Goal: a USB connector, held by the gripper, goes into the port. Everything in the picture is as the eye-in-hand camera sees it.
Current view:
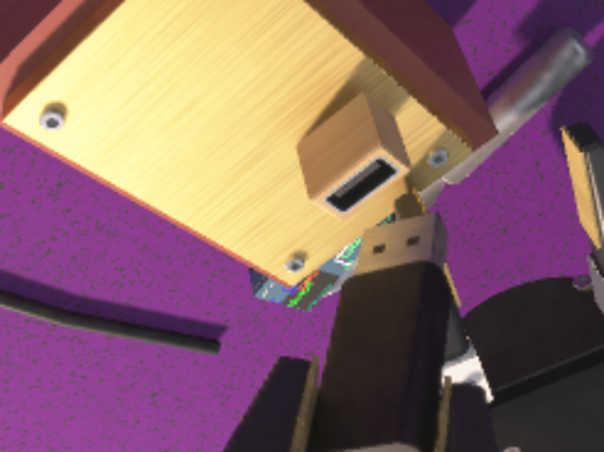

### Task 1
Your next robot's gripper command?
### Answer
Swing the USB connector's rear end 18.0 degrees right and 10.8 degrees away from the camera, pivoting on its tip. Roll it 16.1 degrees counterclockwise, as seen from its rear end. Shift the USB connector 0.0047 m left and 0.0110 m away from the camera. Then guide it straight in.
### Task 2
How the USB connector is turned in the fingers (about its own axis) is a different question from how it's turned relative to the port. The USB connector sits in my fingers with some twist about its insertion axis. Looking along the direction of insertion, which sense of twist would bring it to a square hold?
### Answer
Clockwise
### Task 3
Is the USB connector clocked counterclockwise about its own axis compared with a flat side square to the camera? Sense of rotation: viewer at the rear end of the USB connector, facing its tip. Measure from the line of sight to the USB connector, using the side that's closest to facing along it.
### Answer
yes
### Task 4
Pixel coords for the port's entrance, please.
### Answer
(361, 185)
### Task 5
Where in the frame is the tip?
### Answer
(406, 230)
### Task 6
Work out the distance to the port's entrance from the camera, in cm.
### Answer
16.5 cm
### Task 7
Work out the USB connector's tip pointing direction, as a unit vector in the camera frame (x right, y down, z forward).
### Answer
[0.11, -0.70, 0.70]
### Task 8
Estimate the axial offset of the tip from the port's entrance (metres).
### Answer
0.0224 m
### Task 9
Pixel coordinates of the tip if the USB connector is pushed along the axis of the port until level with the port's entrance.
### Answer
(373, 131)
